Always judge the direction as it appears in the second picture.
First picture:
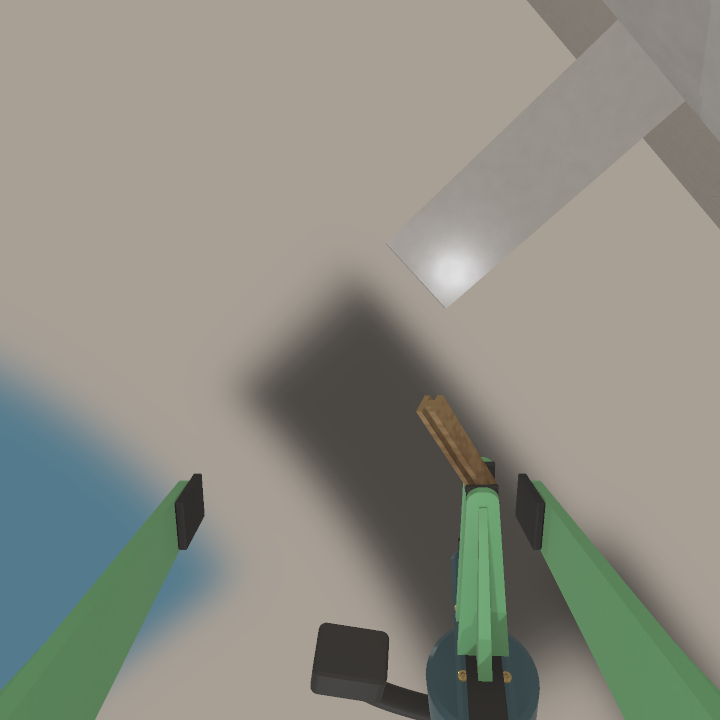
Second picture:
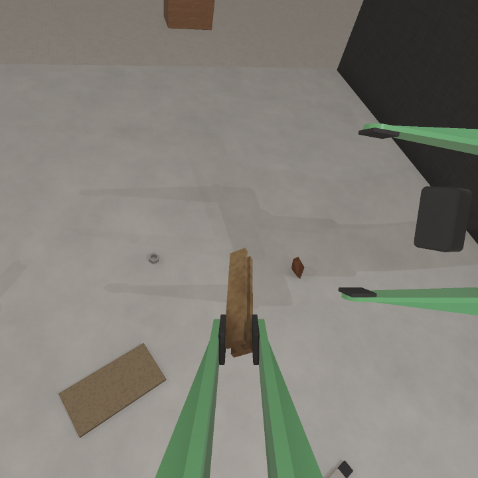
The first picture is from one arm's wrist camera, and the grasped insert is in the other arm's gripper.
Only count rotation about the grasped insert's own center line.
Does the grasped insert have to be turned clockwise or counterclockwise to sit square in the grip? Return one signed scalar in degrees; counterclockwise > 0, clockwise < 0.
-26.4
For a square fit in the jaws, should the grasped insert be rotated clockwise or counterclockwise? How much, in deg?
26.4° clockwise
